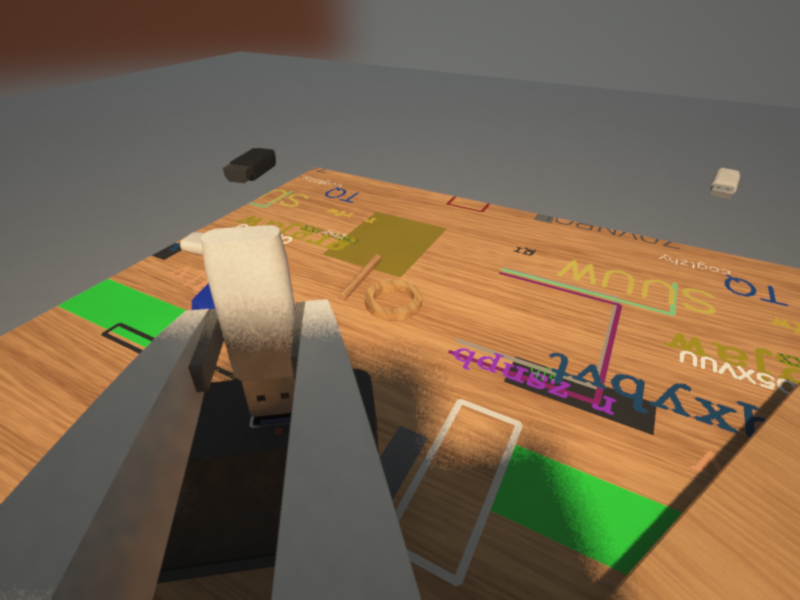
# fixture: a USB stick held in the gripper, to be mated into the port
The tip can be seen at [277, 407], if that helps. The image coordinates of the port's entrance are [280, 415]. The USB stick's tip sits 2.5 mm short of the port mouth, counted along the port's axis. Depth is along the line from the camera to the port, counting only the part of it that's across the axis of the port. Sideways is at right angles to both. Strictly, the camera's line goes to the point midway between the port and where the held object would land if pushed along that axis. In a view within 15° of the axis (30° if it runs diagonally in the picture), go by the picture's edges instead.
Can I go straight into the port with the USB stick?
Yes. It's lined up and straight, so push it straight in.

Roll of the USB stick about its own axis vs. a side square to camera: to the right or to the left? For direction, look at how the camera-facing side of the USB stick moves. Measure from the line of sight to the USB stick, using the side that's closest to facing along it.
left
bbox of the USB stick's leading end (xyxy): [250, 398, 303, 417]
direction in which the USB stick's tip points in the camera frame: [0.01, 0.85, 0.53]
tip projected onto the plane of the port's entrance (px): [279, 415]
